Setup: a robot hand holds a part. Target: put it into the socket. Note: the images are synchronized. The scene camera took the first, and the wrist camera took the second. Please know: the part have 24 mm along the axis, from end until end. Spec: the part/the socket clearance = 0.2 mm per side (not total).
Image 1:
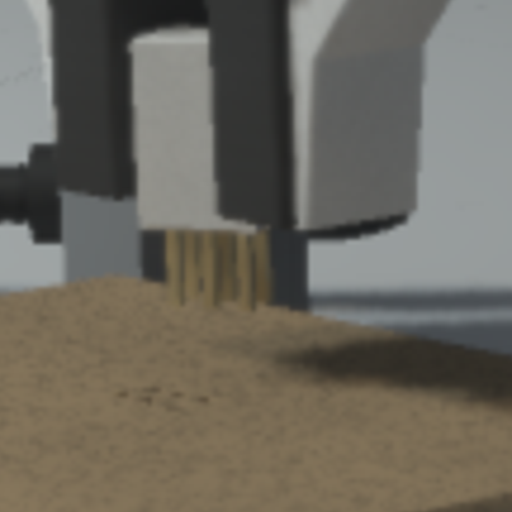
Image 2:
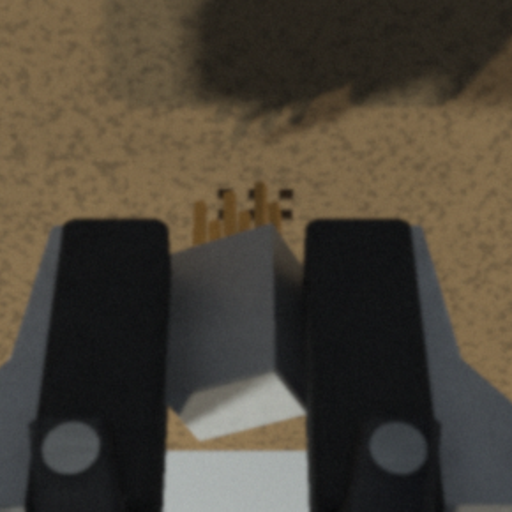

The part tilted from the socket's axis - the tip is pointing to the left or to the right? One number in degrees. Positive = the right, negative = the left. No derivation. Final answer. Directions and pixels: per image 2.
0.0
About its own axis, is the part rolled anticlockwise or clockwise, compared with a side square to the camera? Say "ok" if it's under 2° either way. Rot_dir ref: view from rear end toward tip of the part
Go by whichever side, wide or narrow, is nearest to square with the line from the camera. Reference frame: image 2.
anticlockwise
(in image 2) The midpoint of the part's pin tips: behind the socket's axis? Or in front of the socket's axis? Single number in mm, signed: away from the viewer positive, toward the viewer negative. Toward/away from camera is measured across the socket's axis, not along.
-8
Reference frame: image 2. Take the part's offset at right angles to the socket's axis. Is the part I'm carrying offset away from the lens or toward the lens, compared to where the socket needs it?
It's offset toward the lens.
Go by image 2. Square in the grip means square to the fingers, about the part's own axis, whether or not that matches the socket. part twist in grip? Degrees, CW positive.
-25.2°
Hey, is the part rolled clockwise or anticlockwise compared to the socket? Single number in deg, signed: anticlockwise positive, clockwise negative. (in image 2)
25.2
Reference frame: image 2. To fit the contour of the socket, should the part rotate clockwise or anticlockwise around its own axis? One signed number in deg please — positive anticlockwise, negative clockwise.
-25.2
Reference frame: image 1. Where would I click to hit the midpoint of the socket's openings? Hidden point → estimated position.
(165, 397)
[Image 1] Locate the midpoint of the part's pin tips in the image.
(220, 304)
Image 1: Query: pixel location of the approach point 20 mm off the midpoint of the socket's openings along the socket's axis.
(156, 174)
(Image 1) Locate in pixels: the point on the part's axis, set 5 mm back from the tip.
(218, 249)
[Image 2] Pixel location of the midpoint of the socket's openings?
(255, 204)
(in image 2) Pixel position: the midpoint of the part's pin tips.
(237, 204)
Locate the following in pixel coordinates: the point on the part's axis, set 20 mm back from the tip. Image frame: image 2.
(236, 366)
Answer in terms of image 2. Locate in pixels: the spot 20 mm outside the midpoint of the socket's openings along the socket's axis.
(256, 353)
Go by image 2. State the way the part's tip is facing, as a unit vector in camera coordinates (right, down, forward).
[0.00, -0.67, 0.75]
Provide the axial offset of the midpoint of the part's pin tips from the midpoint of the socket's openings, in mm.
7 mm
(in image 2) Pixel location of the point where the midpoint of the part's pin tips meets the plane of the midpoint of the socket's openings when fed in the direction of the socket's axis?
(237, 156)
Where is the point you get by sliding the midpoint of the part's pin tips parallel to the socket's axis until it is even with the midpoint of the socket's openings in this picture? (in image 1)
(223, 380)
